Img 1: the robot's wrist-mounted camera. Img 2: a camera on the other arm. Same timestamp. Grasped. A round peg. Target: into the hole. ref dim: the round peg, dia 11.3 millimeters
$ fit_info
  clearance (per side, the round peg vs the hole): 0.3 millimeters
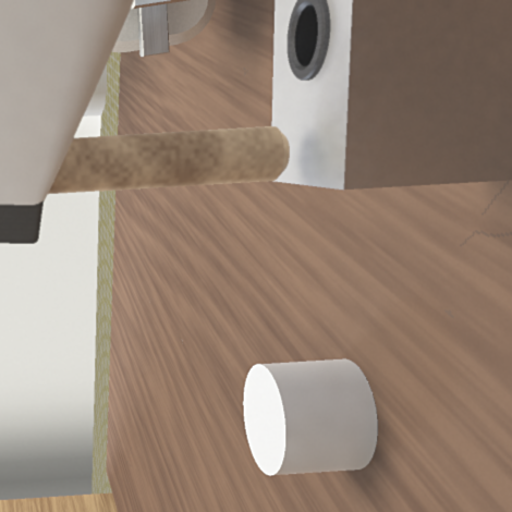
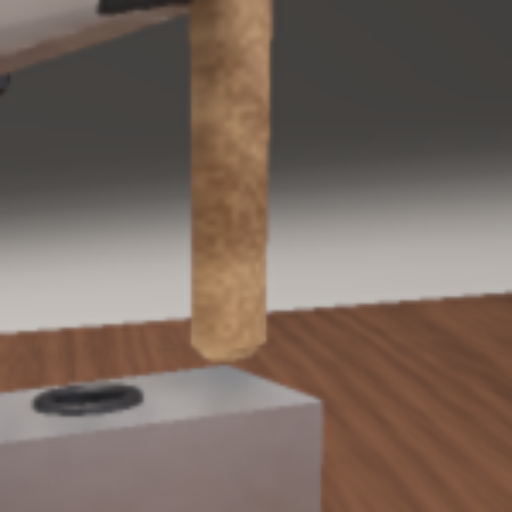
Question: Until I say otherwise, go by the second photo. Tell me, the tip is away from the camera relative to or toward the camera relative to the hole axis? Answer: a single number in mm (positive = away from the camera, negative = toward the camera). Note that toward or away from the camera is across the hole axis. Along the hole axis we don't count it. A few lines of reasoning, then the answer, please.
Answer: The second photo: tip at (228, 355), hole at (87, 394)
The first photo: tip at (282, 153), hole at (303, 36)
Let g be the gap along the axis, d the offset away from the second photo's camera, and s the offset to the right in the second photo
s ≈ 21.9 mm
In the second photo it looks 4.5 mm out along the axis: 0.98 g + 0.19 d - 0.01 s = 4.5
In the first photo it looks 2.3 mm out along the axis: 0.92 g - 0.38 d + 0.09 s = 2.3
Solving: g = 3.4 mm, d = 7.3 mm
Answer: 7.3

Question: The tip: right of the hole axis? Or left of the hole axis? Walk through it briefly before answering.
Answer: Tip at (228, 355), hole at (87, 394)
Gap along the axis ≈ 3.4 mm
Pushed straight in, it lands at (228, 377)
Its miss has a component of 141.3 px right
Scale that way ≈ 6.45 px/mm
Offset = 141.3 / 6.45 = 21.9 mm
Answer: right
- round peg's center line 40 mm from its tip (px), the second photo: (229, 80)
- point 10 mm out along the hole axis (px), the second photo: (84, 329)
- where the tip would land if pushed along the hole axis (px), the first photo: (298, 152)

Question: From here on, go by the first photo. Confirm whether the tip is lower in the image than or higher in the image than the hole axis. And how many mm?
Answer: lower, 23.1 mm

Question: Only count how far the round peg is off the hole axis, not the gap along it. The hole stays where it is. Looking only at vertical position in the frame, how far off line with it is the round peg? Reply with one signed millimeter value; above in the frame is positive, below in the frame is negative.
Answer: -23.1 mm
